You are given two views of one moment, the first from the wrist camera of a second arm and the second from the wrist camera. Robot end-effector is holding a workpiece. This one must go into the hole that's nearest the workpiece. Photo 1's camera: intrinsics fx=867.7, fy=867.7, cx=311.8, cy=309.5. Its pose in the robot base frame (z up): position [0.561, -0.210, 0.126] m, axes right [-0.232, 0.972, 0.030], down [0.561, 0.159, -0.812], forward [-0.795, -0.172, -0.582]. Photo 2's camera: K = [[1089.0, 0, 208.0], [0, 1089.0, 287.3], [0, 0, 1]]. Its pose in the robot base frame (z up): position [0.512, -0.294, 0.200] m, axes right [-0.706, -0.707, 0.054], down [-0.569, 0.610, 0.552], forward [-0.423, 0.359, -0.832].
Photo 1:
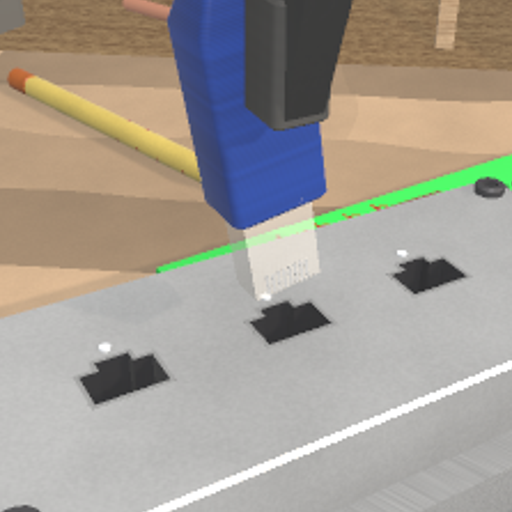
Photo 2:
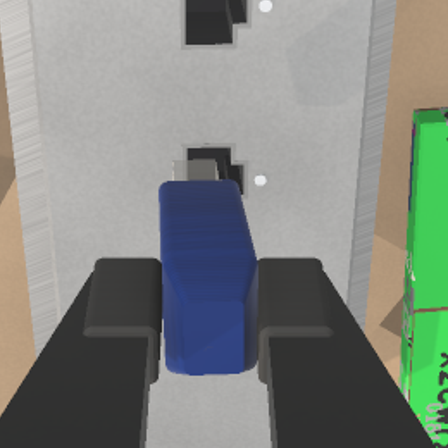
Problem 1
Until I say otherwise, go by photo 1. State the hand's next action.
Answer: Tilt the workpiece's rear end 8° right and 4° farther from the camera, pivoting on its tip. Shift the workpiece 2.1 mm right and 4.7 mm farther from the camera. Then guide it straight in.
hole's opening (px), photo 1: (290, 322)
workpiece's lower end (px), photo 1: (278, 277)
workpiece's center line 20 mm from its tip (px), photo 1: (261, 169)
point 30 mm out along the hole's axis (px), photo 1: (293, 164)
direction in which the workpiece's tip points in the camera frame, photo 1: [0.10, 0.76, 0.64]
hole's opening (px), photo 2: (208, 180)
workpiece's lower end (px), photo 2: (194, 194)
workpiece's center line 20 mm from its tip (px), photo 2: (201, 243)
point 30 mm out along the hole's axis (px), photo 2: (220, 277)
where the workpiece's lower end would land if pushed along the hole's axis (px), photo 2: (191, 158)
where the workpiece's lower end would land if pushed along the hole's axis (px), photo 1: (278, 339)
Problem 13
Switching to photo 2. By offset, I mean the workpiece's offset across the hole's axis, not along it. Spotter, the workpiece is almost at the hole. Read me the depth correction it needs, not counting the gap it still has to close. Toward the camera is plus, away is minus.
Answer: -4.4 mm
